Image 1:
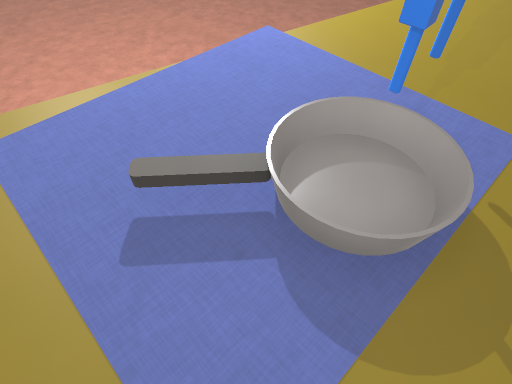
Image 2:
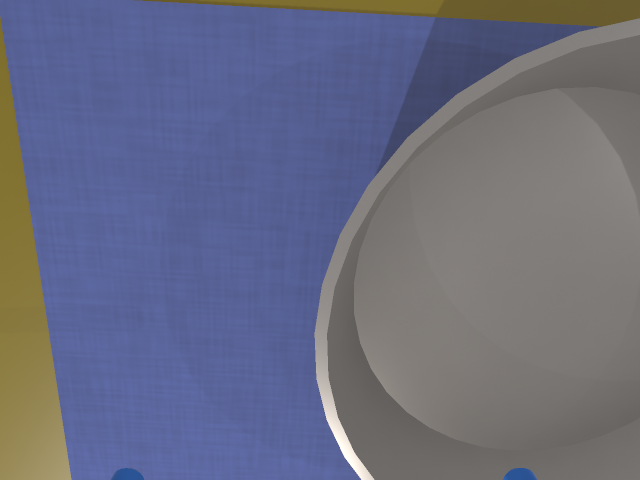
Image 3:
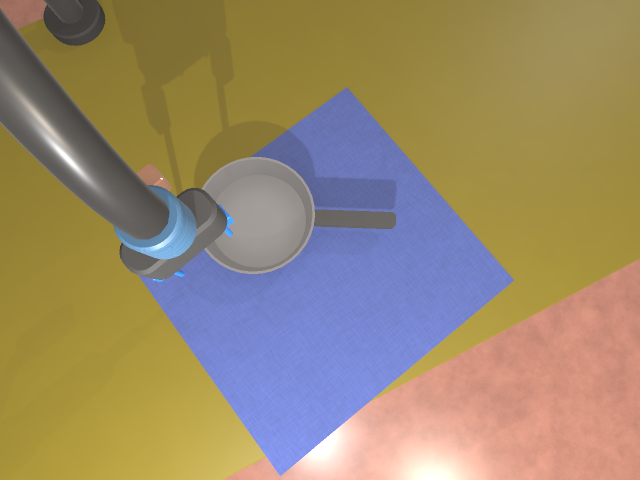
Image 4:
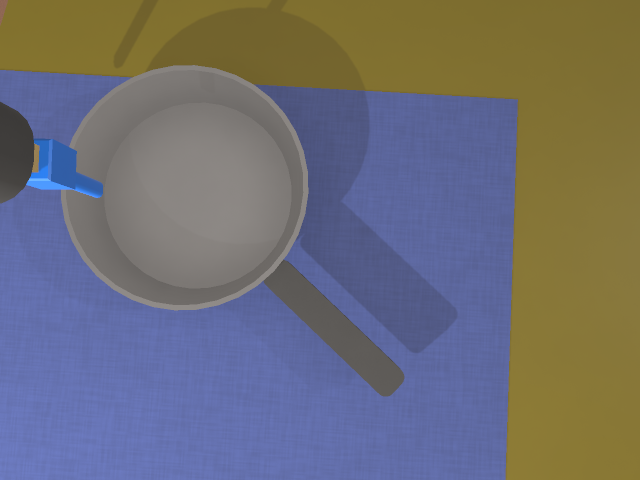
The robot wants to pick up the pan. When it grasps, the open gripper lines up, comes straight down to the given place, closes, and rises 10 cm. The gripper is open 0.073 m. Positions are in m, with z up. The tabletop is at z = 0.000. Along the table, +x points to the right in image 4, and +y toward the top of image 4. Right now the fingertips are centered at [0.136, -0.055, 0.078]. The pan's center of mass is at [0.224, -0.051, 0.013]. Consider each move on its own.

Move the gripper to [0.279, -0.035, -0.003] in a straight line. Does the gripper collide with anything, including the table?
Yes

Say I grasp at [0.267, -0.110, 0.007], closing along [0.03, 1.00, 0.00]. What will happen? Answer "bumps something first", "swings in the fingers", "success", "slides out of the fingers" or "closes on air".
swings in the fingers

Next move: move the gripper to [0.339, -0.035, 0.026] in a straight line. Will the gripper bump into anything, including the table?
Yes.
